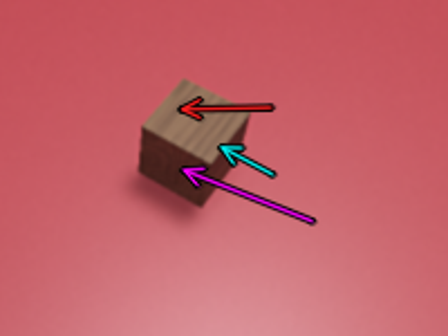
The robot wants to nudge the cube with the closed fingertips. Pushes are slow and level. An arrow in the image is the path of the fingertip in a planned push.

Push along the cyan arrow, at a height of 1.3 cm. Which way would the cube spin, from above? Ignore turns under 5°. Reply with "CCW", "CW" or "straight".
CCW
